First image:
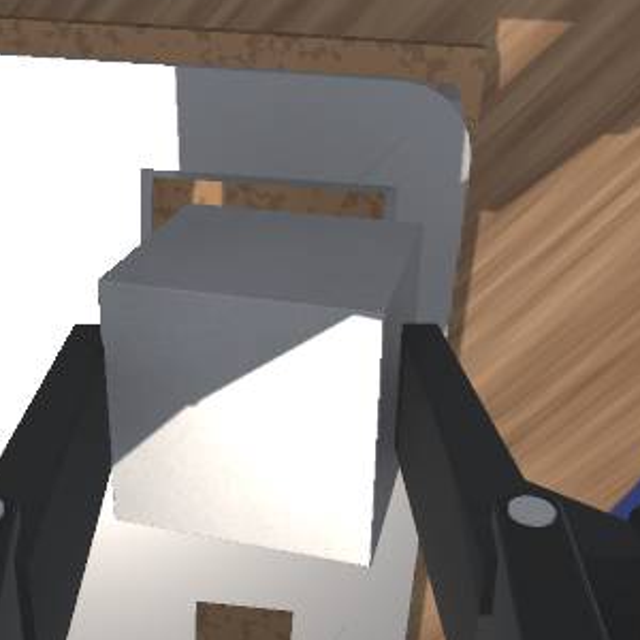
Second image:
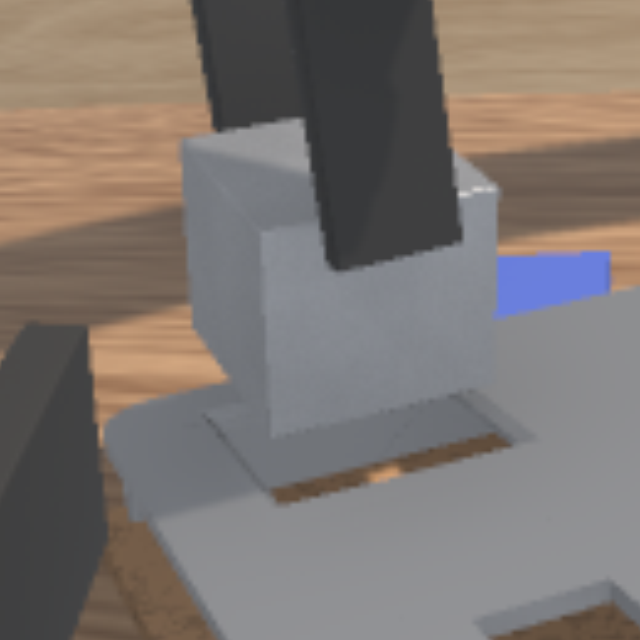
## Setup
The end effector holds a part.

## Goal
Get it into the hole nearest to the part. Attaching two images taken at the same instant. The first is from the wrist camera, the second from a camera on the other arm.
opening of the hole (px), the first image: (261,297)
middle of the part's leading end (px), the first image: (300,321)
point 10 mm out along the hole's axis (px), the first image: (255,318)
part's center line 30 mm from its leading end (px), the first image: (251,401)
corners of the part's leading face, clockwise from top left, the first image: (188,202), (422,223), (408,437), (195,406)
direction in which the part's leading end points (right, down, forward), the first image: [0.29, -0.38, 0.88]
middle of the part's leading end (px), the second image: (338,356)
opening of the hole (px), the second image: (361,425)
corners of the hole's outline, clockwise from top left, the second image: (213,413), (429,361), (524,437), (282,500)
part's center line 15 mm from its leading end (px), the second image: (336,281)
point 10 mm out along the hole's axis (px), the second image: (355,372)
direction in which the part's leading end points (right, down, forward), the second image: [-0.01, 0.88, 0.47]
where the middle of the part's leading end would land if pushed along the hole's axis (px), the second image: (345,410)
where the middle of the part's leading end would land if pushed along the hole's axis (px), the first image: (303,299)
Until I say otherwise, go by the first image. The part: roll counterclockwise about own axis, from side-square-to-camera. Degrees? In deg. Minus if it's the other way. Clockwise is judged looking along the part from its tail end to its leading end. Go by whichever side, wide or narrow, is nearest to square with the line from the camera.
27
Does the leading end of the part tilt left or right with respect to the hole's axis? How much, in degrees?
right, 11°
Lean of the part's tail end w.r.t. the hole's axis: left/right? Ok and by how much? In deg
left, 11°
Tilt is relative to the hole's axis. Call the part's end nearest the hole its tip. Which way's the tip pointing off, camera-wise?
Toward the camera.
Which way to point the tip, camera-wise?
Away from the camera.
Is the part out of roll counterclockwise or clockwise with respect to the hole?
counterclockwise
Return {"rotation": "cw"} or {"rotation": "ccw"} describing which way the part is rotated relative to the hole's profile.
{"rotation": "ccw"}
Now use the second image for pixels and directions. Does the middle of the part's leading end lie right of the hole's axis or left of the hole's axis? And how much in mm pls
left, 3 mm
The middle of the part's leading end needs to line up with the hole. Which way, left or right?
right
